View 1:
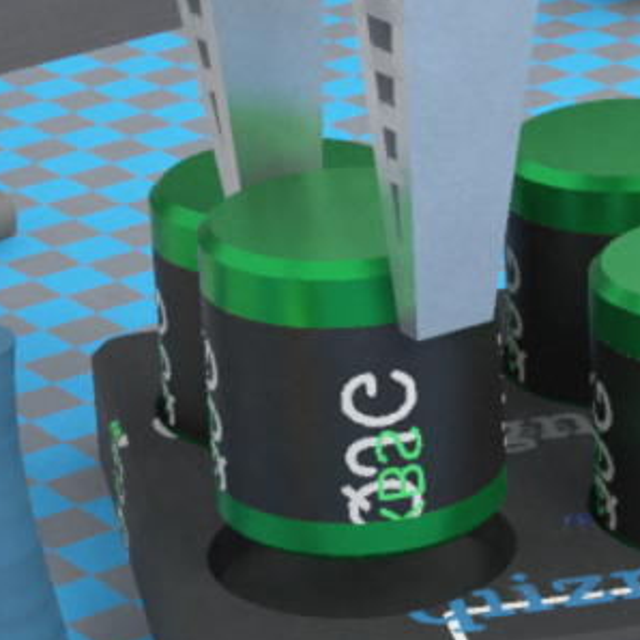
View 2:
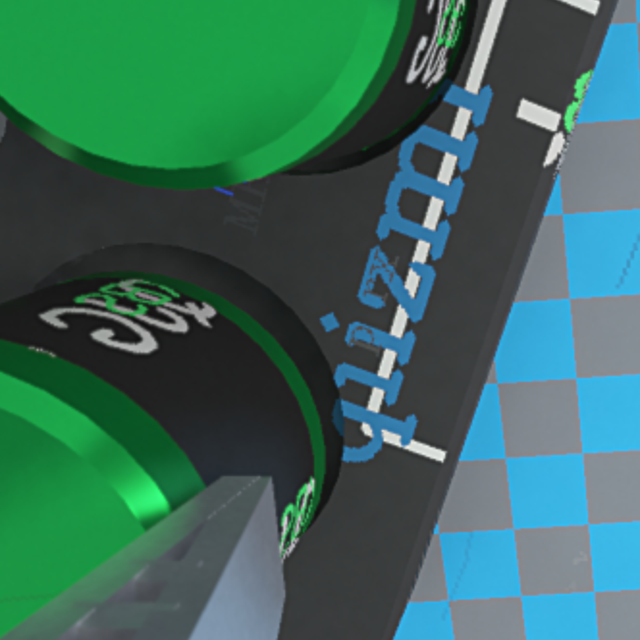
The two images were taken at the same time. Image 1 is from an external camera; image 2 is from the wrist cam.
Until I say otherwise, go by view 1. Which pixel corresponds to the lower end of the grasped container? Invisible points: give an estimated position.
[362, 503]
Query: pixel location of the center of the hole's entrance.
[361, 547]
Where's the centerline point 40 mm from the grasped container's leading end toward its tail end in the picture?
[345, 248]
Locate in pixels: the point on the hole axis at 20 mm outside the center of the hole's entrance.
[353, 422]
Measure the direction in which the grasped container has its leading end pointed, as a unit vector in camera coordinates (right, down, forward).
[0.07, 0.96, 0.28]
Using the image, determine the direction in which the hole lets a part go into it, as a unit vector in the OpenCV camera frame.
[0.07, 0.96, 0.28]
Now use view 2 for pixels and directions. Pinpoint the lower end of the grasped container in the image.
[160, 437]
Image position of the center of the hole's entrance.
[172, 418]
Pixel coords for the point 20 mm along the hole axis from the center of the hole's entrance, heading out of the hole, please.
[105, 468]
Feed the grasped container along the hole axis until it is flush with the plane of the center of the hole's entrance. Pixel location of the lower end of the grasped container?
[183, 419]
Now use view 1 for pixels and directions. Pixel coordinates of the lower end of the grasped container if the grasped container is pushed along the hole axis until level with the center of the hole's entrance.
[365, 551]
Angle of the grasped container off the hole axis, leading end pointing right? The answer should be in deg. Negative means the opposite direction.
0
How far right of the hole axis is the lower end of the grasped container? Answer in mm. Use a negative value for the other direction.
0.6
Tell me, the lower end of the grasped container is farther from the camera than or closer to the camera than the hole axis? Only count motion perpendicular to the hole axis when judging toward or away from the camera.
closer
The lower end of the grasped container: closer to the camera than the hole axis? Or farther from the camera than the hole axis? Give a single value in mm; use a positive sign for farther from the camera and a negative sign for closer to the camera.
-1.4
